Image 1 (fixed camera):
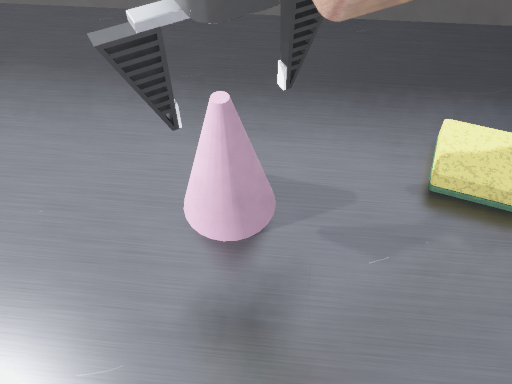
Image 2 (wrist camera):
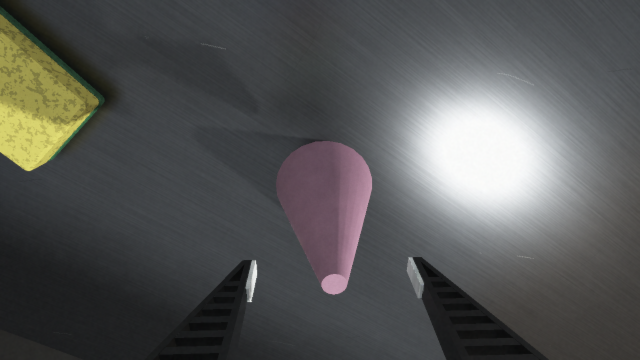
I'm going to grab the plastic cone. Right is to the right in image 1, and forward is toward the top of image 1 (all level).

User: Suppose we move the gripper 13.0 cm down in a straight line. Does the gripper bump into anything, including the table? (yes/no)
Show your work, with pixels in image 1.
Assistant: Path of the gripper's tip: [231, 104] to [240, 226]
Height above the table: 11.4 cm to -1.6 cm
After 7.2 cm, the body of the gripper hits the plastic cone at [223, 103].
Answer: yes
